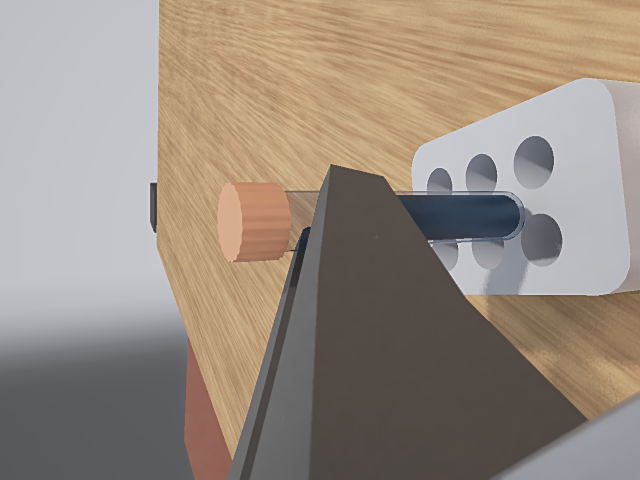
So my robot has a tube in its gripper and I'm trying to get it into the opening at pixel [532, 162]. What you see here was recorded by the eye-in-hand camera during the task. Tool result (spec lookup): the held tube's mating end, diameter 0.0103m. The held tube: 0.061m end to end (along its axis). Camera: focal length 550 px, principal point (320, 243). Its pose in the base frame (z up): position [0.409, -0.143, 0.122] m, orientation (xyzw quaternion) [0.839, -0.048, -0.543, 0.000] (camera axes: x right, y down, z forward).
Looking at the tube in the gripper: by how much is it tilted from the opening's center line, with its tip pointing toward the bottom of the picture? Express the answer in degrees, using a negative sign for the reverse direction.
+1

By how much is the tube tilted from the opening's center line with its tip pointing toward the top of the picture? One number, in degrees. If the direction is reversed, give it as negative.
-1

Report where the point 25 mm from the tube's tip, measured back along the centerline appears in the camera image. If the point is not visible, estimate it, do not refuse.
(411, 218)

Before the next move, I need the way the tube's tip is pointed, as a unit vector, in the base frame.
[-0.05, -0.01, -1.00]

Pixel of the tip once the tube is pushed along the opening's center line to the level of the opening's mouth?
(524, 215)

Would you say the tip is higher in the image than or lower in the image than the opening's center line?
lower

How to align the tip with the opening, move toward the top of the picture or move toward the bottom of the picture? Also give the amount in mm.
11 mm up

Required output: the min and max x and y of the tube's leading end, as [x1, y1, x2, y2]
[491, 193, 525, 237]

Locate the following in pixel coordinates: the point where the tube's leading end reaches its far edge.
(491, 215)

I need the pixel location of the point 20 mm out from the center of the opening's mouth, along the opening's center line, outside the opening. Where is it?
(455, 162)

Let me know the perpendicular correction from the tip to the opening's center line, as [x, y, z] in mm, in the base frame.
[3.9, 10.5, 0.0]

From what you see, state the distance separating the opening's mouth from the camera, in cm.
12.4 cm

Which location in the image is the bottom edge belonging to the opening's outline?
(532, 189)

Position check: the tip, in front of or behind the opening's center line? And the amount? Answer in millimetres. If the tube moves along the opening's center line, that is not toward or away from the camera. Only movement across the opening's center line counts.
2 mm behind

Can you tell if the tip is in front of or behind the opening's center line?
behind

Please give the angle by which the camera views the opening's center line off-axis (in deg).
45

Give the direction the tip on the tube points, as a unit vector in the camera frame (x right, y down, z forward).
[0.89, -0.04, 0.46]

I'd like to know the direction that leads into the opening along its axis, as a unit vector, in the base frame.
[0.00, 0.00, -1.00]

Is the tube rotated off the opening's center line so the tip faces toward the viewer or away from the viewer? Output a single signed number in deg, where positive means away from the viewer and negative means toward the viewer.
+3

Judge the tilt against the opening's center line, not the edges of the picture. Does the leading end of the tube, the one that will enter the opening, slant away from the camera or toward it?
away

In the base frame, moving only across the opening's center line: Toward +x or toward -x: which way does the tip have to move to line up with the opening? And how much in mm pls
4 mm +x

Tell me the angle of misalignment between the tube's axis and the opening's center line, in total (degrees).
3
